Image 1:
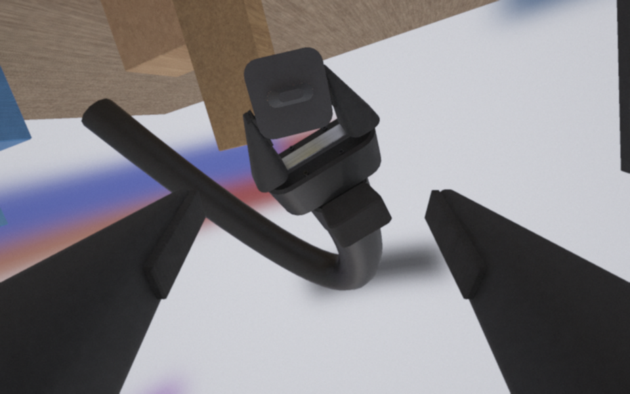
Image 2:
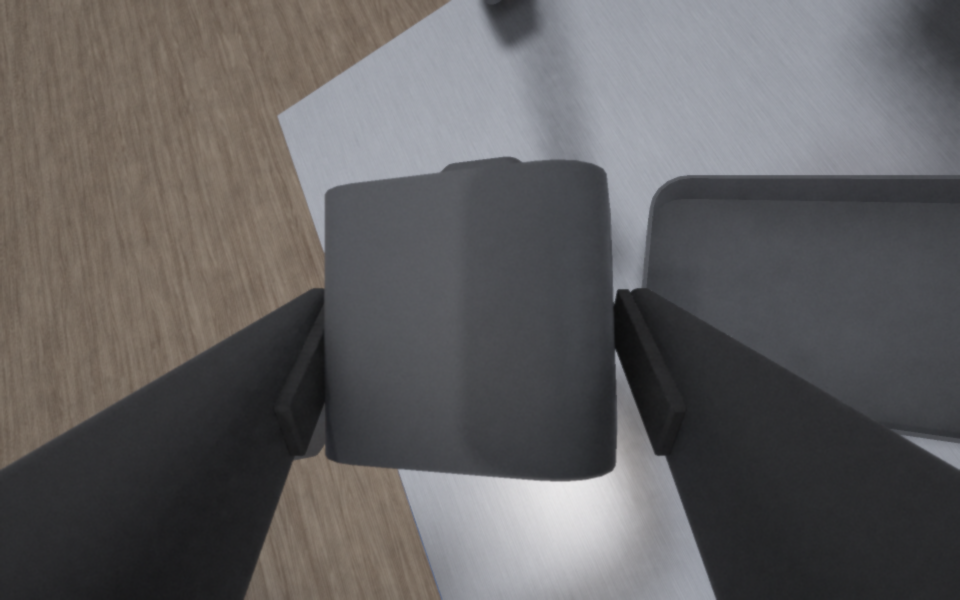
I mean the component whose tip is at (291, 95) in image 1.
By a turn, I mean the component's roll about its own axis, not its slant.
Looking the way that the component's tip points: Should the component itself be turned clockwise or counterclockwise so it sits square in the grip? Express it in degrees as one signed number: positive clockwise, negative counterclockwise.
17

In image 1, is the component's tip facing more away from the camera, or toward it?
toward
